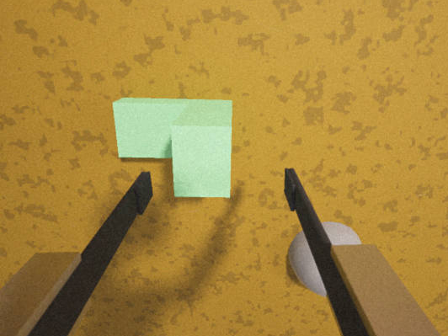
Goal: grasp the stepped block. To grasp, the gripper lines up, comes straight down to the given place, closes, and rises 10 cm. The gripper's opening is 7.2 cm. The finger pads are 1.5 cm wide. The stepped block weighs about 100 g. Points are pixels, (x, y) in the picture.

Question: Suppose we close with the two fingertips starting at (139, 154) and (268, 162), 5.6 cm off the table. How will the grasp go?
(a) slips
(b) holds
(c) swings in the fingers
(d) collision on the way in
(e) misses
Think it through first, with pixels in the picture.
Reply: Way in: clear.
The fingers overlap it by 0.7 cm from their tips.
Width at the pads: 3.0 cm
Once gripped, the pads press on it head-on.
Weight: about 100 g
Center of mass: (190, 136), 1.3 cm horizontally from the middle of where it's gripped
The pads can hold that.
Answer: b
